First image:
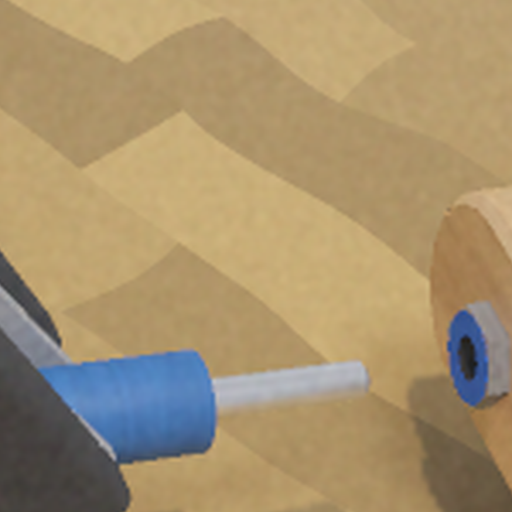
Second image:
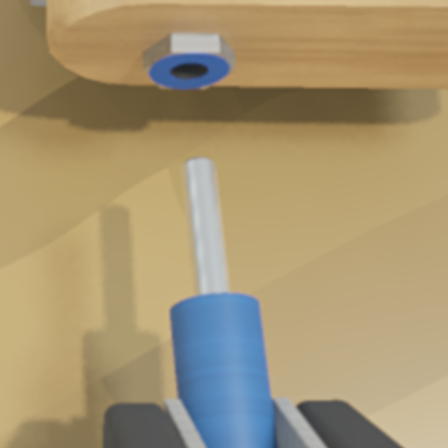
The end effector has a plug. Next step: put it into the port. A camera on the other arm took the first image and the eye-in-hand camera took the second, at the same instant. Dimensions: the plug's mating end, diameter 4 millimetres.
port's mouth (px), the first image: (467, 358)
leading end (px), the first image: (363, 379)
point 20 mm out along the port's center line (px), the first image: (282, 386)
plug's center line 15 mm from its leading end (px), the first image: (225, 397)
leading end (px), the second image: (197, 162)
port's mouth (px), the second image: (189, 71)
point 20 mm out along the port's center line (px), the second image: (195, 230)
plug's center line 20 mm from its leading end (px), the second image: (215, 325)
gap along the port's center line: 11.6 mm
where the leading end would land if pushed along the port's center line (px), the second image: (194, 71)
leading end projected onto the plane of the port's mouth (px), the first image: (469, 363)
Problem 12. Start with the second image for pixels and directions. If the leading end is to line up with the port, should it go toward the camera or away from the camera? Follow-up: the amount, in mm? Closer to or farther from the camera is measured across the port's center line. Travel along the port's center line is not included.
0.2 mm toward
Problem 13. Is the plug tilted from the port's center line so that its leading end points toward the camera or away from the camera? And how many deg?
4° away
